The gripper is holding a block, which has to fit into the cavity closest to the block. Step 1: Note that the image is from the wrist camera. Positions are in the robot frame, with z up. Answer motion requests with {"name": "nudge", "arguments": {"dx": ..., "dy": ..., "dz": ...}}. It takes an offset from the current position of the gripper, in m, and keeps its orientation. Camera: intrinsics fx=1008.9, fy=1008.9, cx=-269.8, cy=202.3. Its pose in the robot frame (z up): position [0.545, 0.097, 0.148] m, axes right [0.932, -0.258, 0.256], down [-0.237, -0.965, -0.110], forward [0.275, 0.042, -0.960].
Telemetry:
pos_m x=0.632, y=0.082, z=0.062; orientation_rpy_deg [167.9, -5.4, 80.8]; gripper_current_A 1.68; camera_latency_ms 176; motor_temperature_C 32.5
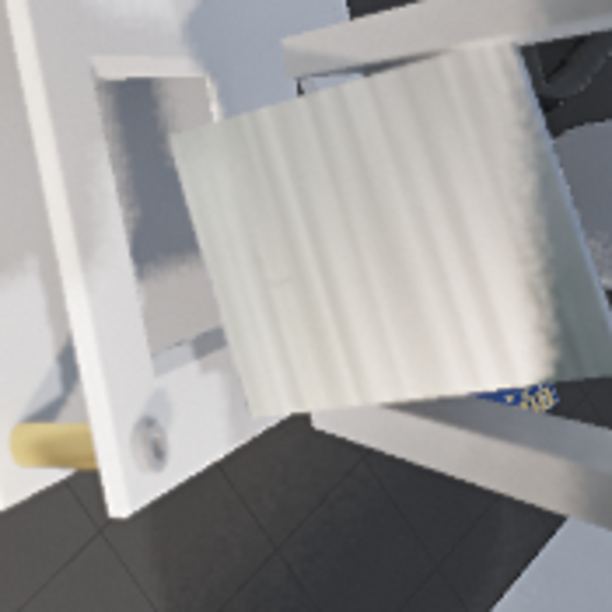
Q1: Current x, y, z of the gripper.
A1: x=0.632, y=0.082, z=0.062
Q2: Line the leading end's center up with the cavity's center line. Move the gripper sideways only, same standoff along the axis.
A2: {"name": "nudge", "arguments": {"dx": 0.007, "dy": 0.007, "dz": -0.003}}
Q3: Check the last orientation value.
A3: [167.9, -5.4, 80.8]
